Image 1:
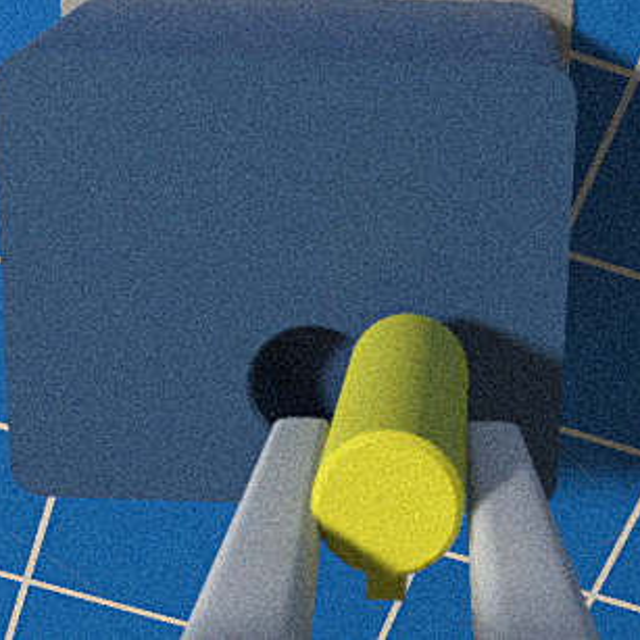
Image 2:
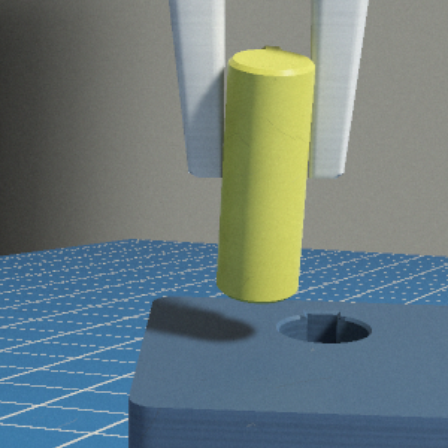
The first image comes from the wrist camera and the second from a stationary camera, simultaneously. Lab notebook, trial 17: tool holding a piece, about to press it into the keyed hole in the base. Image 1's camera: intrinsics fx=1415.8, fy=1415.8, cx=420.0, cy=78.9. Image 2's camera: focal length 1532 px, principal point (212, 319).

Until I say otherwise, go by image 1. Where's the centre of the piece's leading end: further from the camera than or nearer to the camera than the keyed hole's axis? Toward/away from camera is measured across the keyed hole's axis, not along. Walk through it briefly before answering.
Image 1: tip at (409, 369), keyed hole at (313, 386)
Image 2: tip at (256, 288), keyed hole at (324, 328)
Let g be the gap along the axis, d the offset away from image 1's camera, and s the offset to the right in image 1
s ≈ 10.7 mm
In image 1 it looks -3.9 mm out along the axis: 0.44 g + 0.9 d - 0.06 s = -3.9
In image 2 it looks 5.8 mm out along the axis: 0.95 g + 0.3 d + 0.02 s = 5.8
Solving: g = 8.3 mm, d = -7.7 mm
=> Nearer
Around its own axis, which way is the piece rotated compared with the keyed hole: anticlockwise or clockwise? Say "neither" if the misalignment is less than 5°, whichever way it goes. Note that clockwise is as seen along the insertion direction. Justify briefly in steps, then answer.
Across its tip, its midline runs from (357, 367) to (461, 371)
Matched to the keyed hole, that would run from (357, 367) to (461, 371)
So it's rolled about 0°
=> neither
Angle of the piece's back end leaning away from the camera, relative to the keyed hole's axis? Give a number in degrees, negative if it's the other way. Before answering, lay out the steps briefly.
If it were straight, the piece would be seen about 25° from end-on
It's seen about 18° from end-on
Its back end leans 25 - 18 = 7° nearer to the camera, so its tip points further from the camera
=> -7
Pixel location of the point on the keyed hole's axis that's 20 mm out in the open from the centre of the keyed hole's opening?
(296, 470)
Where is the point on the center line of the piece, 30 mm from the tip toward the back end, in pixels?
(392, 472)
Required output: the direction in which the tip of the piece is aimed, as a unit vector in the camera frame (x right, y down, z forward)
[0.04, -0.11, 0.99]
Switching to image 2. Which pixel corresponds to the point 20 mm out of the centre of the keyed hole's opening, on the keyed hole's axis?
(329, 211)
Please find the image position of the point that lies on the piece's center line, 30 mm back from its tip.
(268, 109)
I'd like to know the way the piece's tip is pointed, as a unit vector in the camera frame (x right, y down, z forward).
[-0.05, 0.91, 0.42]
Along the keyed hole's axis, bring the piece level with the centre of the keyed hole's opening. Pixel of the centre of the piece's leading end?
(255, 337)
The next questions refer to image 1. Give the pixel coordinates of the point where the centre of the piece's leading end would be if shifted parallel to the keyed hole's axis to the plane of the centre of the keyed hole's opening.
(410, 339)
